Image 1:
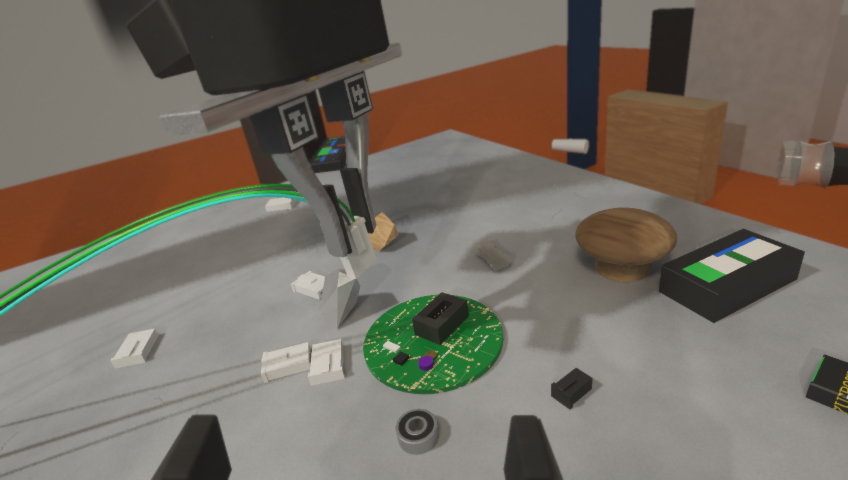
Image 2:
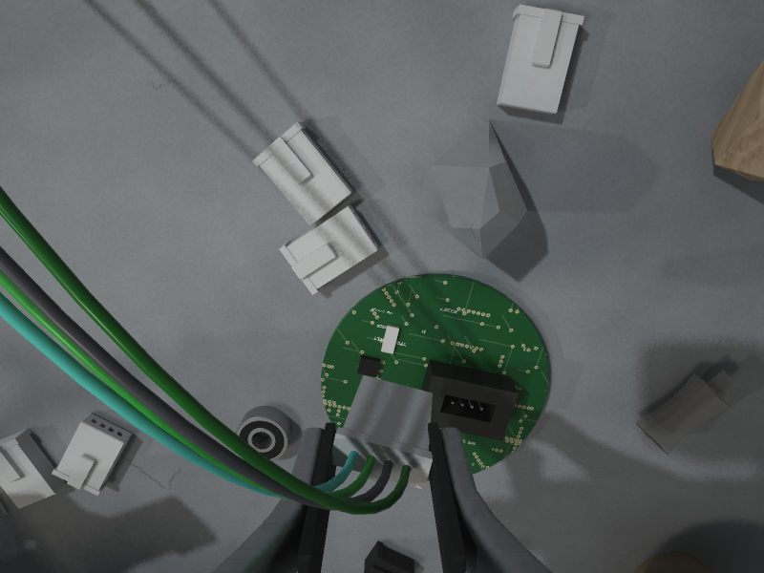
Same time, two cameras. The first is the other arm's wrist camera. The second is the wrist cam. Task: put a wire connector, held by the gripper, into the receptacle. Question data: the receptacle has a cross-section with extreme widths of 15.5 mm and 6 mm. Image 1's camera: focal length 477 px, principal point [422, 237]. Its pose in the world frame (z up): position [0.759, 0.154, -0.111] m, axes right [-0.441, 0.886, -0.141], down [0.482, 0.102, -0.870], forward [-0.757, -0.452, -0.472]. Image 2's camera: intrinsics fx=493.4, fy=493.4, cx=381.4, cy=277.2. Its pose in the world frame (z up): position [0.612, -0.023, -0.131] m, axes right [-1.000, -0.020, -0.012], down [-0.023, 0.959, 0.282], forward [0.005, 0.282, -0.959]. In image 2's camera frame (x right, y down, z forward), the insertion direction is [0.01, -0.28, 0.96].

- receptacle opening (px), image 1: [439, 309]
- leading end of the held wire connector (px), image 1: [362, 268]
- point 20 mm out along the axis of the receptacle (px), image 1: [434, 277]
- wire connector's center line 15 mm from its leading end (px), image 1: [353, 242]
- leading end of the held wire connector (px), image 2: [395, 394]
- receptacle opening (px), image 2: [468, 408]
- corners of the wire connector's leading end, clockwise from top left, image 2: [363, 374], [432, 392], [426, 415], [358, 397]
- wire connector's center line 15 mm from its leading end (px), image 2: [386, 433]
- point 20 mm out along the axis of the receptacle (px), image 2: [480, 450]
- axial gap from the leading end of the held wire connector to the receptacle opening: 35.8 mm
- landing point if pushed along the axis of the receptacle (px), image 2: [393, 330]
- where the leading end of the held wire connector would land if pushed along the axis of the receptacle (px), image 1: [377, 328]
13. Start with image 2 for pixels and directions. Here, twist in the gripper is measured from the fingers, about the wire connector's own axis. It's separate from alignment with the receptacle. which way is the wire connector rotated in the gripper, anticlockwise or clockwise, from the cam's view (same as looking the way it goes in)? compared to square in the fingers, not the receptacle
clockwise
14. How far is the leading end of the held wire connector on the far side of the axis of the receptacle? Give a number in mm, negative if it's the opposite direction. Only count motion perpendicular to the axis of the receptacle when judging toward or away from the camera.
-28.7
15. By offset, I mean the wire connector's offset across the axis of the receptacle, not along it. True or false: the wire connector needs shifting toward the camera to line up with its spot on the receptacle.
False
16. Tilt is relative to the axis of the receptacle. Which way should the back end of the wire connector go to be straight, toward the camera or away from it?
Away from the camera, by 3°.
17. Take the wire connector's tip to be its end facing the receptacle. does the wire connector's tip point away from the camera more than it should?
yes
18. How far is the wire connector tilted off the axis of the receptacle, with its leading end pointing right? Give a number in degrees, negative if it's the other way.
+6
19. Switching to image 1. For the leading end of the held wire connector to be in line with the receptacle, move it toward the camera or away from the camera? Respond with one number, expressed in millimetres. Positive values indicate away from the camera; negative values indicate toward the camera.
+4.8
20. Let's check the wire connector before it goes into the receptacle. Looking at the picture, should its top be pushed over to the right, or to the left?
Right
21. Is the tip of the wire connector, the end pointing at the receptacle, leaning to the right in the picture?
Yes
